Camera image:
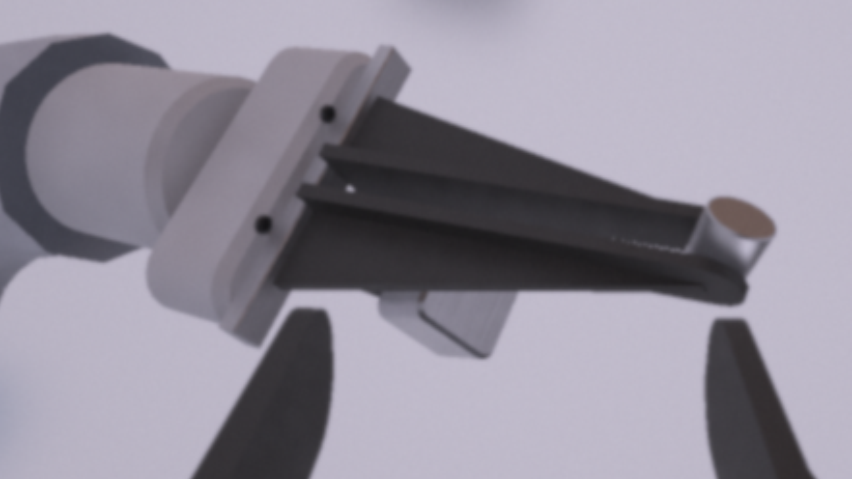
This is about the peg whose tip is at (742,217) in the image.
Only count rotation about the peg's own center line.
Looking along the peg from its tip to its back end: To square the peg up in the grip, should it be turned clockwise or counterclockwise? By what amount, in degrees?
4.4° counterclockwise

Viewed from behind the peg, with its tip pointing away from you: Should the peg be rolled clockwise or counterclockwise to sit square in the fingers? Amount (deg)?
4.4° clockwise

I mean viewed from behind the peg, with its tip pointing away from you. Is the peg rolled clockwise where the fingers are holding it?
no
